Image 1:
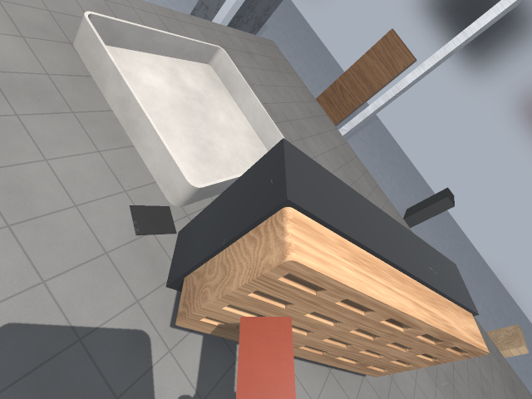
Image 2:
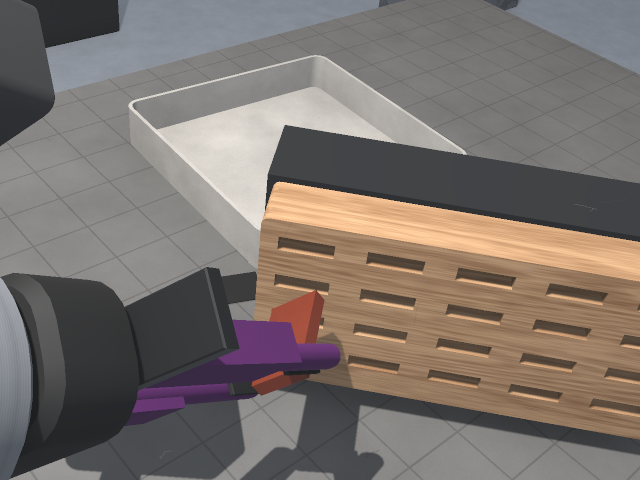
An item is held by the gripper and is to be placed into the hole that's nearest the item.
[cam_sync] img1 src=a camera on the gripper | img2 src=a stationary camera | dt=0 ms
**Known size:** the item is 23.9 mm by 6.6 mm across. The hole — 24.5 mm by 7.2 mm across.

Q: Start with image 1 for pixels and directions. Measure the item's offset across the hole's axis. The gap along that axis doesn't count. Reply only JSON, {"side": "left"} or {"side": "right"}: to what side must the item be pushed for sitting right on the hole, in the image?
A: {"side": "right"}

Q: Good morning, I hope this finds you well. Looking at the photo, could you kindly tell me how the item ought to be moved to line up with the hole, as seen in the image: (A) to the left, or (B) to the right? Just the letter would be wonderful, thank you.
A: B

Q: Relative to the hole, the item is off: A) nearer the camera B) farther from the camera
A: B

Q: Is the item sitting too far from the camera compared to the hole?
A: Yes

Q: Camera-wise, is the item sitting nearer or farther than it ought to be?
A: farther

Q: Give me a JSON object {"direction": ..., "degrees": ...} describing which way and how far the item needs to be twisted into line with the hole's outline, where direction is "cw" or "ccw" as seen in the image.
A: {"direction": "cw", "degrees": 41}

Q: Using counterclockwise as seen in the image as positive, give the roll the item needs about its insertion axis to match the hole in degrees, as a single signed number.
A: -41
